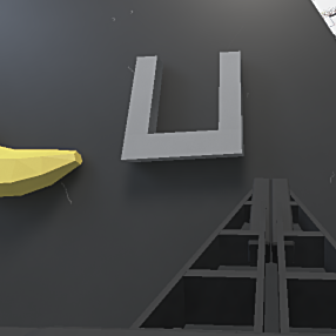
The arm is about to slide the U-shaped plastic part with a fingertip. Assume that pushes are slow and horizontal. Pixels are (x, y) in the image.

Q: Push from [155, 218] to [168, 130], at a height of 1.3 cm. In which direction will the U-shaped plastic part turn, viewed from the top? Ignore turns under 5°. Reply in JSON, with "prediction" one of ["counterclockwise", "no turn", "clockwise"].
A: {"prediction": "clockwise"}
